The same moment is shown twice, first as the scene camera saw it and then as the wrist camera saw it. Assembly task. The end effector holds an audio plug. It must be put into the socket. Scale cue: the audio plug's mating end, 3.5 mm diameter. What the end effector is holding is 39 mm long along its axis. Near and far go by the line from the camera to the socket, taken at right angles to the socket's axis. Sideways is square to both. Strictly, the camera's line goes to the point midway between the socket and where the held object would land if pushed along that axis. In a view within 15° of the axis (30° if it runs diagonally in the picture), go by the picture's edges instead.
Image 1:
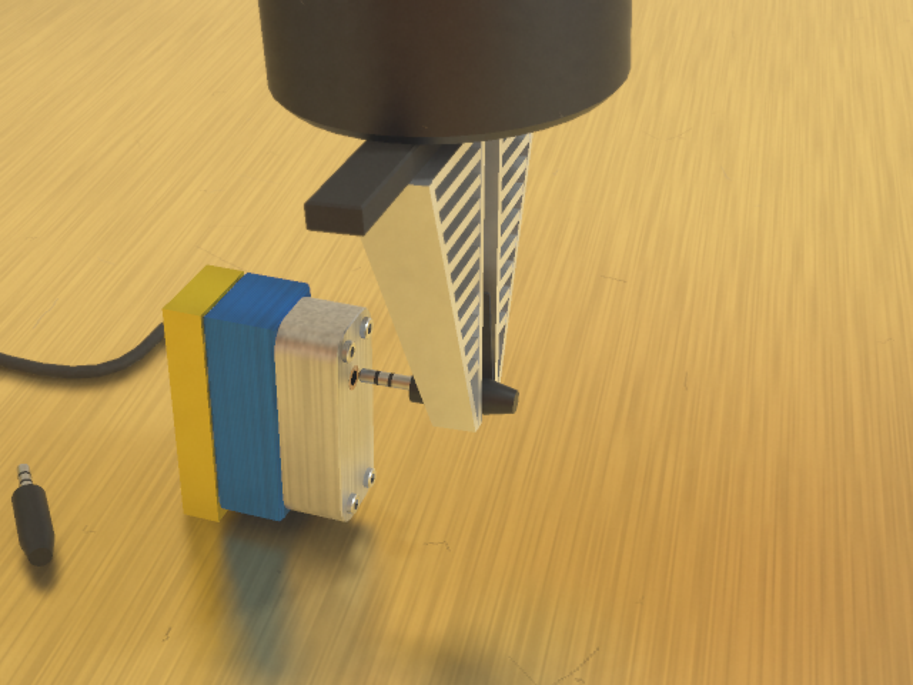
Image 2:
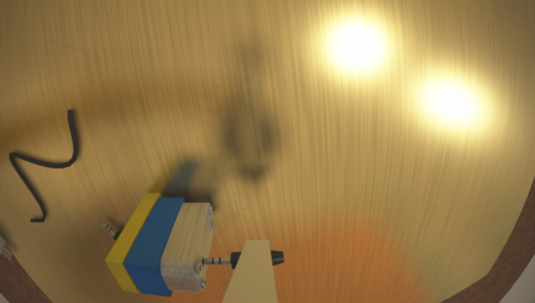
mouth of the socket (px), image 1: [353, 377]
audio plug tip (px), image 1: [360, 374]
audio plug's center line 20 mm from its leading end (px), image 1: [438, 388]
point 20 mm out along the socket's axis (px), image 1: [430, 393]
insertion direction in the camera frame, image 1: [-0.95, -0.18, 0.26]
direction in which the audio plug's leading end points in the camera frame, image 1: [-0.96, -0.16, 0.23]
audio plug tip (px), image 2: [204, 261]
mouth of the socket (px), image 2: [202, 262]
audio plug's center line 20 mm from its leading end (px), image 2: [244, 260]
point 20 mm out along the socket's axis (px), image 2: [241, 262]
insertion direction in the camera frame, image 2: [-1.00, 0.04, -0.05]
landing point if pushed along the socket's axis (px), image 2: [202, 261]
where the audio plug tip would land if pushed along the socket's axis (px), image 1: [355, 373]
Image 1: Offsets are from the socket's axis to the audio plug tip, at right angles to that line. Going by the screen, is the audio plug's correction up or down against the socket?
The correction is down on the screen.
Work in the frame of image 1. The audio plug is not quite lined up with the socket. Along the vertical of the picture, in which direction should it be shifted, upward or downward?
Downward
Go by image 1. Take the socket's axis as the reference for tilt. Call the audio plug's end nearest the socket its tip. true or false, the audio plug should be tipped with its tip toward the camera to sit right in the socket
false
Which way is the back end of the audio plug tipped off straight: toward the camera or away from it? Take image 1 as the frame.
The back end is tipped away from the camera.
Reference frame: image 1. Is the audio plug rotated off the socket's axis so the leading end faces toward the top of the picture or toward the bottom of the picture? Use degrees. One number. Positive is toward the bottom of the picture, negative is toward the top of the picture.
1
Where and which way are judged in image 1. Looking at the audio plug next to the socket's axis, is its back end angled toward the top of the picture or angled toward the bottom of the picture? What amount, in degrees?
up, 1°
